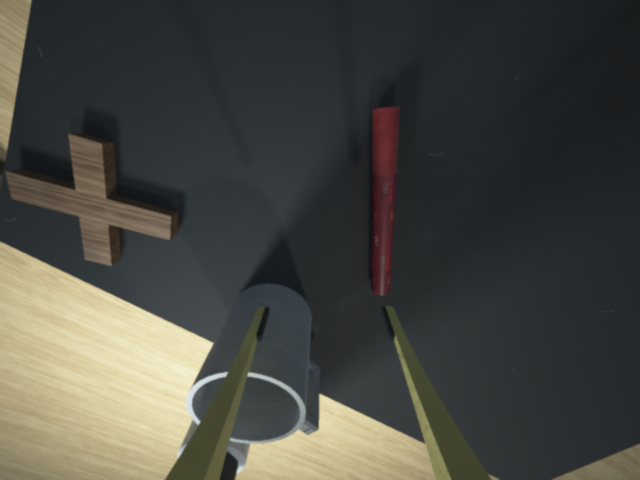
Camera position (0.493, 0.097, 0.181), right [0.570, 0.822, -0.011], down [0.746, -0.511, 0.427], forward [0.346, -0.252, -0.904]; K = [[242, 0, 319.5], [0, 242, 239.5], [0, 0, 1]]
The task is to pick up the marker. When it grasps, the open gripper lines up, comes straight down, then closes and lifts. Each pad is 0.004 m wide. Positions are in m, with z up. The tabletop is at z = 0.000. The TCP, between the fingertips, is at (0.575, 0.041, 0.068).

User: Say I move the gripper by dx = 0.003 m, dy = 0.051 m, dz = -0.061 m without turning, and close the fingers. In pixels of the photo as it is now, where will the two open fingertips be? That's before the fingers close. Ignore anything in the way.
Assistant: (337, 229) and (423, 228)

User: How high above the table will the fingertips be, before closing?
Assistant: 0.007 m

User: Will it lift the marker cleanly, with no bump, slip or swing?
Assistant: Yes.

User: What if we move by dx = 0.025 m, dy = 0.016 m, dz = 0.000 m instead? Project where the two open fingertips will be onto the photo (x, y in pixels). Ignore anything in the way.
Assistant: (315, 324) and (424, 323)

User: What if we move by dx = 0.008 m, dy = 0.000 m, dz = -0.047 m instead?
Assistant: (287, 274) and (372, 273)

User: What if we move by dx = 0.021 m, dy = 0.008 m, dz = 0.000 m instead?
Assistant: (301, 325) and (409, 325)

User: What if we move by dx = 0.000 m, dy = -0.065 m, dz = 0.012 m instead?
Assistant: (185, 367) and (292, 367)

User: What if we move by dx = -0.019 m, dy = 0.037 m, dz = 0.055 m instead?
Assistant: (286, 336) and (490, 335)

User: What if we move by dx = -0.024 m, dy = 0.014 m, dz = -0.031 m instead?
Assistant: (271, 244) and (372, 243)

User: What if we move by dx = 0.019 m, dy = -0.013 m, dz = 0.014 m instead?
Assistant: (268, 355) and (381, 354)

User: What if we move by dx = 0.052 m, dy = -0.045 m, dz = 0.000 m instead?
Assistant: (268, 382) and (361, 382)
